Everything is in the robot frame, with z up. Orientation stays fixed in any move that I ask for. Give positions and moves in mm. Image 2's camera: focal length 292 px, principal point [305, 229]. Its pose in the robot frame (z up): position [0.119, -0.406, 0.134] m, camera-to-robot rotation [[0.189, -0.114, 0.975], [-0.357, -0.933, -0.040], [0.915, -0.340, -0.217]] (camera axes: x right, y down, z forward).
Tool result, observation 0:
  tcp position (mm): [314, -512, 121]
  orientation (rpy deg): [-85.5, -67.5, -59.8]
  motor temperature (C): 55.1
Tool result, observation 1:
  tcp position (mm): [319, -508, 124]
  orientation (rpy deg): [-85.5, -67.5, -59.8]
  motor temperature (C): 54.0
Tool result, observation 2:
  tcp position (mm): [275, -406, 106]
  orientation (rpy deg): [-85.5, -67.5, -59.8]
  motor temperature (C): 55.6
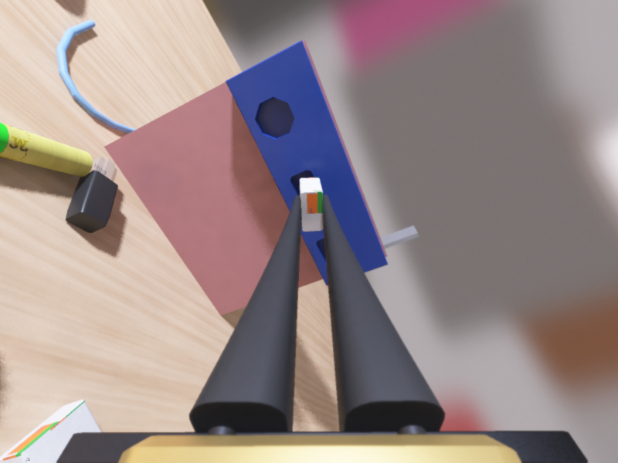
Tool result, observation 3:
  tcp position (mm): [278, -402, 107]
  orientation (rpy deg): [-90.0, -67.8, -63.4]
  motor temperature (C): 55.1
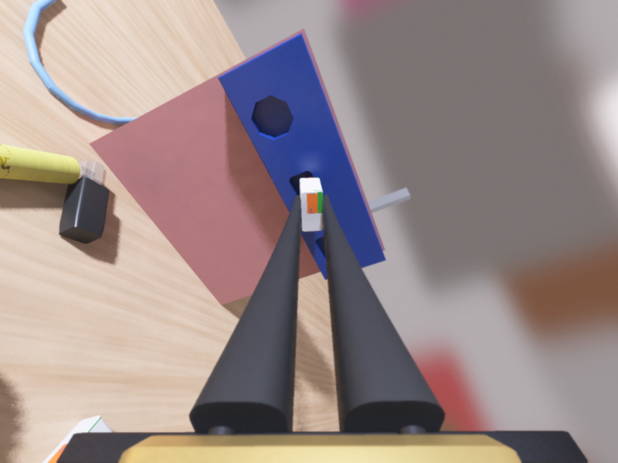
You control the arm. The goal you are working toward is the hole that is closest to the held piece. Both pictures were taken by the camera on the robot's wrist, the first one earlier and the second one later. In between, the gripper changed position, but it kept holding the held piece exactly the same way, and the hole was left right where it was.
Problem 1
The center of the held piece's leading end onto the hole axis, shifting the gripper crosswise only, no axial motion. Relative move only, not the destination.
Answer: [0, 0, -2]
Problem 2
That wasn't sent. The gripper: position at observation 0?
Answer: [314, -512, 121]
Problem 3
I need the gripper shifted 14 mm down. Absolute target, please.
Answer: [278, -402, 93]
